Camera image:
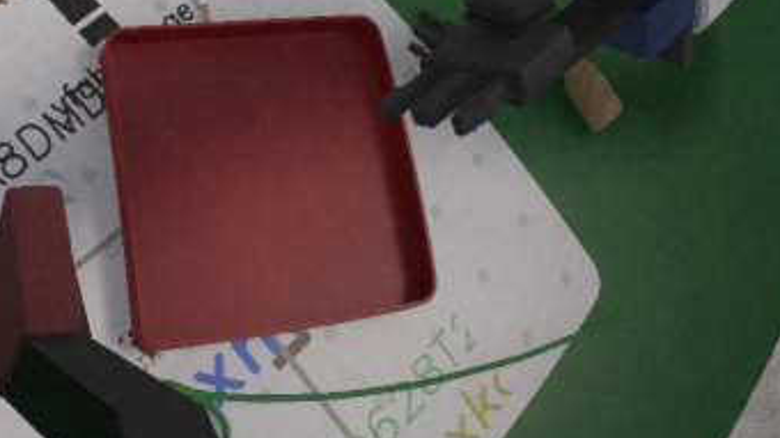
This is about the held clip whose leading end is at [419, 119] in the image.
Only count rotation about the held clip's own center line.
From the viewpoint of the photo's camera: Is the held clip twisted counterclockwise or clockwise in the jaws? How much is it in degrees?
14 degrees counterclockwise

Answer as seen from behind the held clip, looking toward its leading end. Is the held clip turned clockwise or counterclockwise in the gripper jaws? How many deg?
14 degrees clockwise

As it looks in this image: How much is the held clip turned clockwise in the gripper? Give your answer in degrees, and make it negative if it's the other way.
-14
